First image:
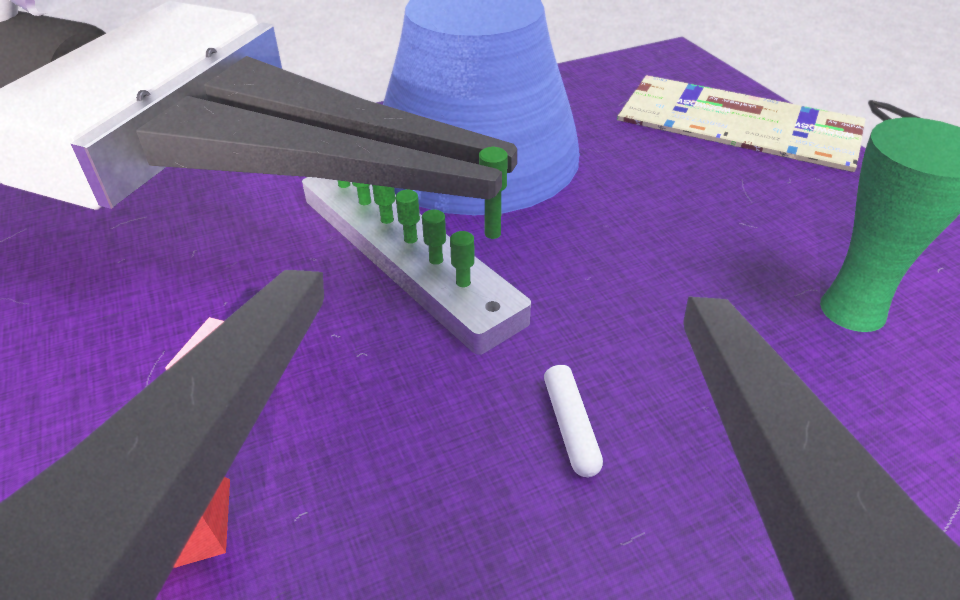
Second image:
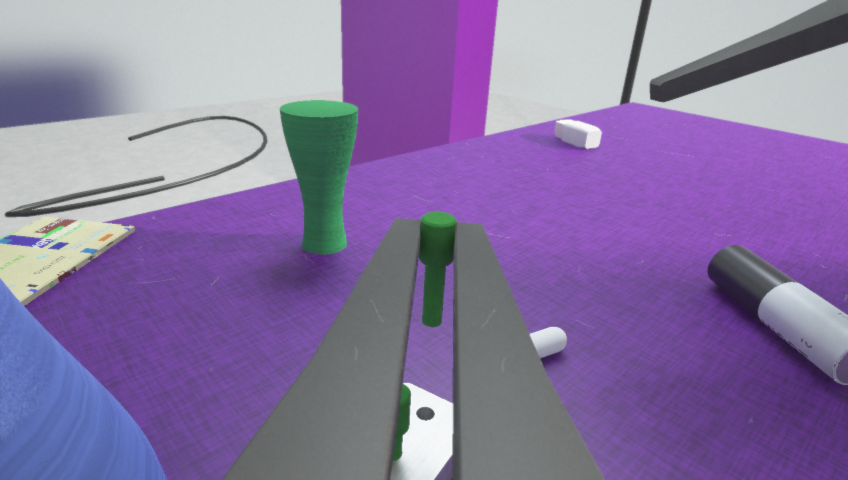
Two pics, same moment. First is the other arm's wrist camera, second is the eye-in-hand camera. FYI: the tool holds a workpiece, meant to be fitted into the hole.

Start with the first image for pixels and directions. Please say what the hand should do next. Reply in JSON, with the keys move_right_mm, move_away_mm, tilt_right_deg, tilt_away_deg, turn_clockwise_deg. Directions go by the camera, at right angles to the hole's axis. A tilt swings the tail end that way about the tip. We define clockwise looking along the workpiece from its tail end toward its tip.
{"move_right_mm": 0.0, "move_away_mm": 0.0, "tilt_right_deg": 0, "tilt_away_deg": 0, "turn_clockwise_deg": 0}
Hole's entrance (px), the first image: (492, 306)
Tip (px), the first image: (492, 233)
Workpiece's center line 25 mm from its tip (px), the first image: (493, 167)
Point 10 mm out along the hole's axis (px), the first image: (492, 285)
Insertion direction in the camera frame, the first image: [0.01, 0.73, 0.68]
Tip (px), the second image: (431, 321)
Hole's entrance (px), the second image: (425, 413)
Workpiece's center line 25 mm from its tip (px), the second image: (437, 235)
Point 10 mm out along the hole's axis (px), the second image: (427, 386)
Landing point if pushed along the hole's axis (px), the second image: (425, 413)
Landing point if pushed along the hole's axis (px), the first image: (492, 306)
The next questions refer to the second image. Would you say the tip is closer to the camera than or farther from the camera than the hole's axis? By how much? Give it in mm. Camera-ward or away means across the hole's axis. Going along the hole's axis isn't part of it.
0.0 mm
